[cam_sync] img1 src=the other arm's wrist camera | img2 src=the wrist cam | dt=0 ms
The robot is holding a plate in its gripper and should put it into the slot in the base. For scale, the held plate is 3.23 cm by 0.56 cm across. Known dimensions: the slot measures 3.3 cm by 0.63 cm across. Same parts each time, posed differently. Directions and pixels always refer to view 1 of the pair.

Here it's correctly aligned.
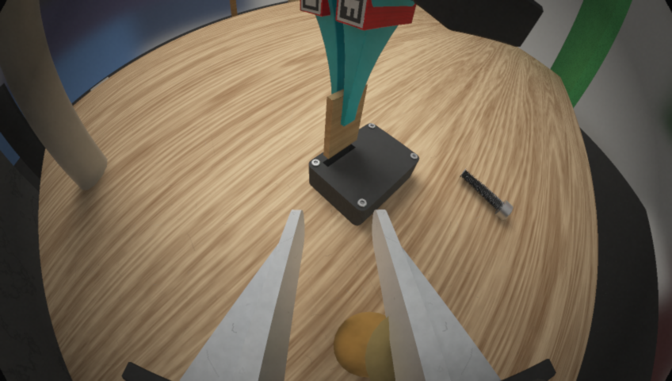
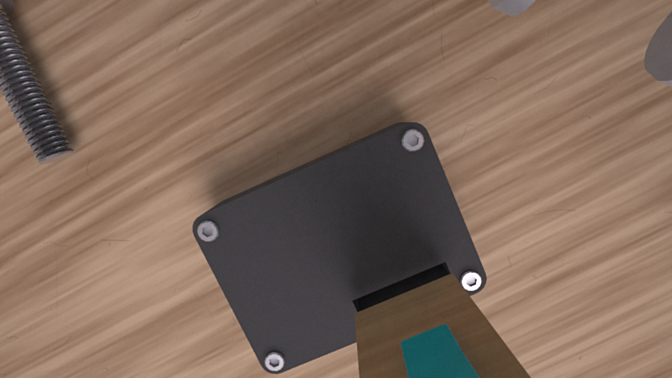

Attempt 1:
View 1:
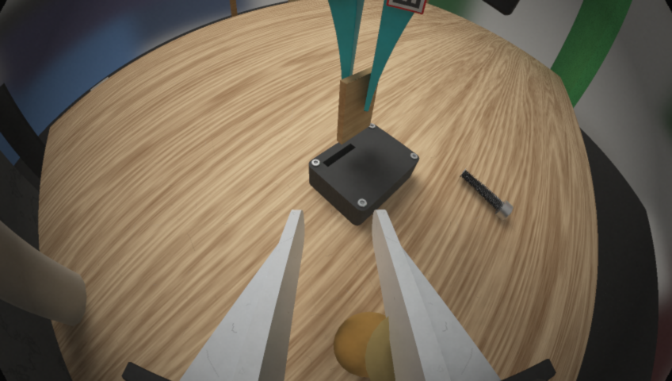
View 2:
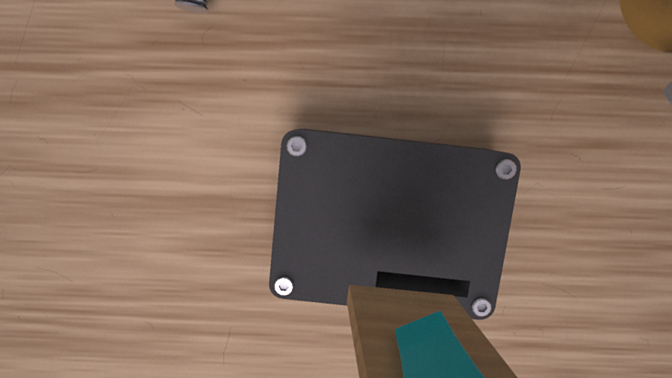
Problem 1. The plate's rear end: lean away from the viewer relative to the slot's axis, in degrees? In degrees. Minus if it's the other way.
-2.5
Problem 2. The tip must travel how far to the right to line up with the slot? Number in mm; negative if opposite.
-9
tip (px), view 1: [353, 132]
